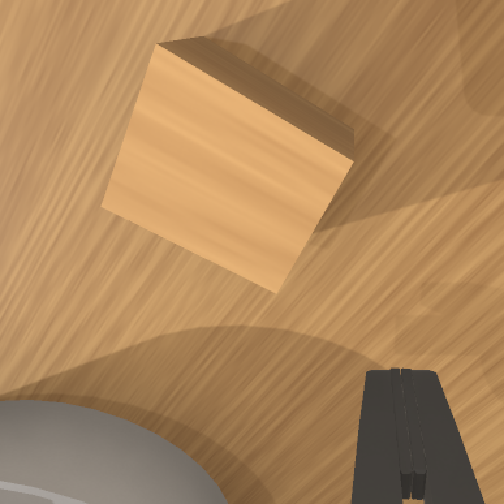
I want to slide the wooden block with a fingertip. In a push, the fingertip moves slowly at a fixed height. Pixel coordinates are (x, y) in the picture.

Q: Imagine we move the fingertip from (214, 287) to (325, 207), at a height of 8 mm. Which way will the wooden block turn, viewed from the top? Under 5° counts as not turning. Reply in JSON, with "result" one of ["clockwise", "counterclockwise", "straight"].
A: {"result": "counterclockwise"}
